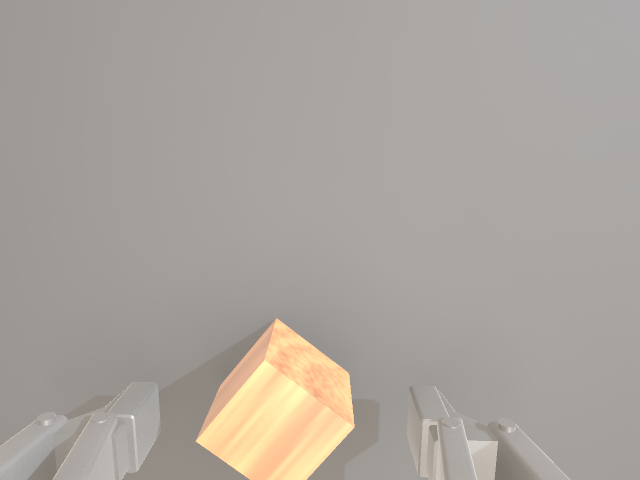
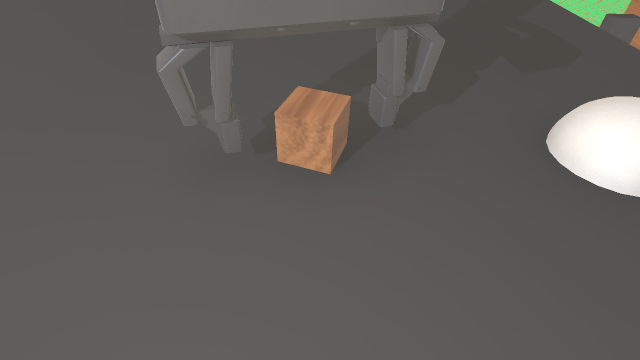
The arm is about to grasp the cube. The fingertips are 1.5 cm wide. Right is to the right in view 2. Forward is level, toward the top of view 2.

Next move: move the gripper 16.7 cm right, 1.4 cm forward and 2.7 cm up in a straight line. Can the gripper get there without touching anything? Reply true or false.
false
